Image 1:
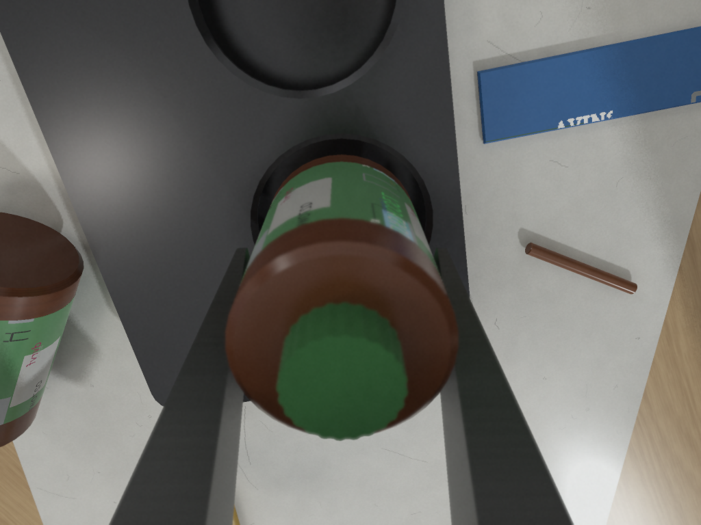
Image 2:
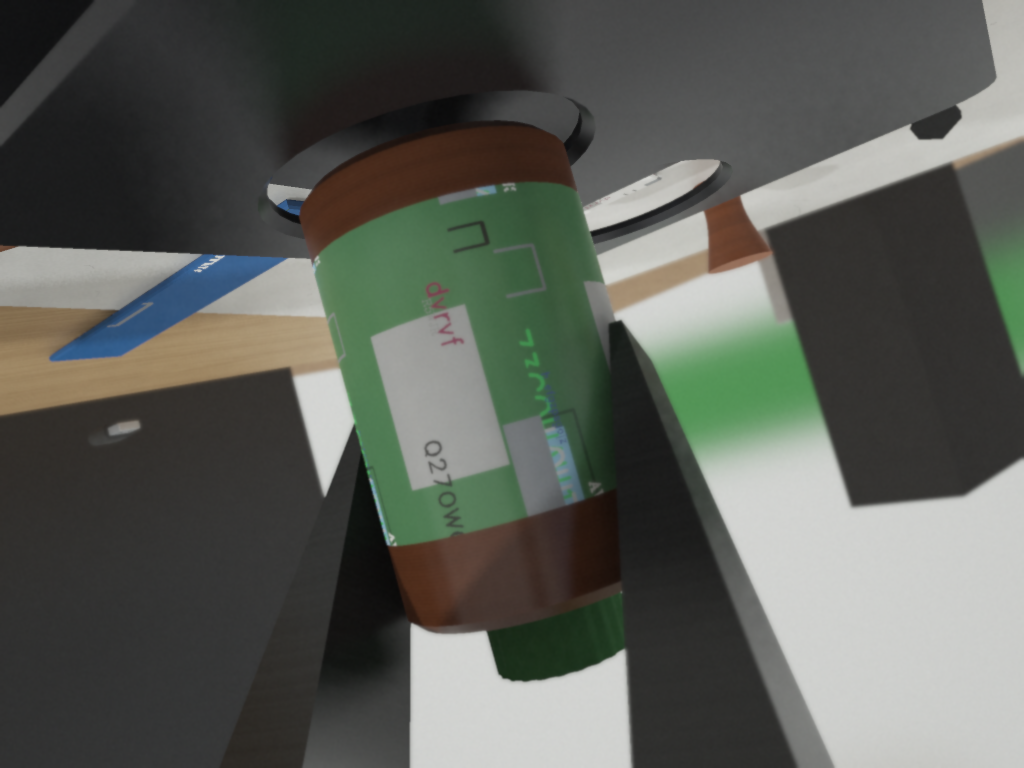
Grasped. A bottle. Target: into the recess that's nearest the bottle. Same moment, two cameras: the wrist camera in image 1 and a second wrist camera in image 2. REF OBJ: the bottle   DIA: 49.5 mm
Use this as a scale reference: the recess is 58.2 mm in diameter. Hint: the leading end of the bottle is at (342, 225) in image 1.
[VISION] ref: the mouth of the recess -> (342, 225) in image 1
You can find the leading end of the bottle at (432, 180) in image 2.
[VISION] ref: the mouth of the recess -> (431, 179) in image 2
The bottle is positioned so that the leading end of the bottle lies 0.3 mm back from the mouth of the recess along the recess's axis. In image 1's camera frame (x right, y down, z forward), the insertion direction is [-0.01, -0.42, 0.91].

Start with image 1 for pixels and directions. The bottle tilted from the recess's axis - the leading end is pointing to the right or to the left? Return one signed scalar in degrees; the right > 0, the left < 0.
0
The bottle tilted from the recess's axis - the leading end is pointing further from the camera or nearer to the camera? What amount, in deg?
0 deg
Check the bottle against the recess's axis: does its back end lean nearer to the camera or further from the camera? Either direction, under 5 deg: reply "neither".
neither
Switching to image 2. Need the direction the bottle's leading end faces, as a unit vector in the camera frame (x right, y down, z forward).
[-0.27, -0.96, 0.06]
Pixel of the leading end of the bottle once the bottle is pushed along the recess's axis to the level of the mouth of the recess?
(431, 179)
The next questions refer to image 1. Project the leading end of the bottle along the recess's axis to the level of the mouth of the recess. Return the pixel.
(342, 225)
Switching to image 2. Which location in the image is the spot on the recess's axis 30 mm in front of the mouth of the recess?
(475, 336)
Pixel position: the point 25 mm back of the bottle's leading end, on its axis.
(469, 311)
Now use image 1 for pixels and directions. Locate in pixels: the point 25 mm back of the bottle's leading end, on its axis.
(342, 255)
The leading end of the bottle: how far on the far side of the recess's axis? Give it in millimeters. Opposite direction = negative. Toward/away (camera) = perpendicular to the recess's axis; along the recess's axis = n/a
-0.1
